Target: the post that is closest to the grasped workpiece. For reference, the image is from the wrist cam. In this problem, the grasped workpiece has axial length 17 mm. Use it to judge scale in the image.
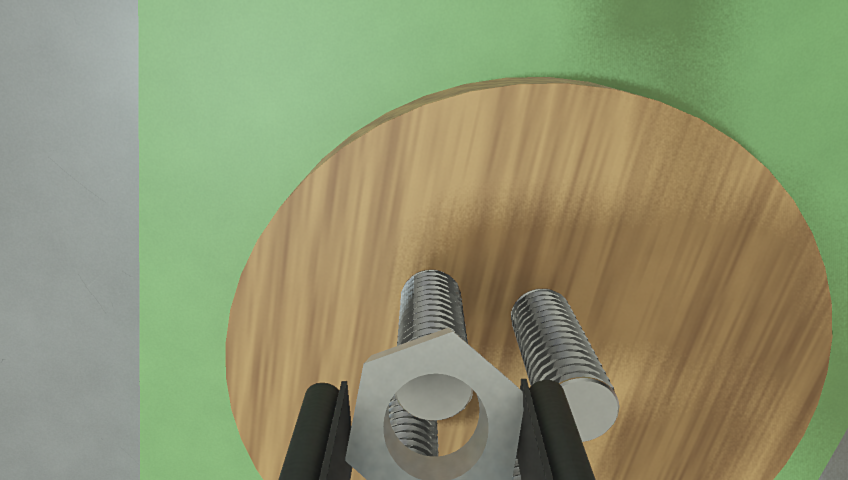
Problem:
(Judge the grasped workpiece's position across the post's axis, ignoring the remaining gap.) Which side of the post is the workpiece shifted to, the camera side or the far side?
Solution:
The camera side, 1 mm.

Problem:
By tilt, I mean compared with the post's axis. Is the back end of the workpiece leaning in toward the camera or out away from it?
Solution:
toward
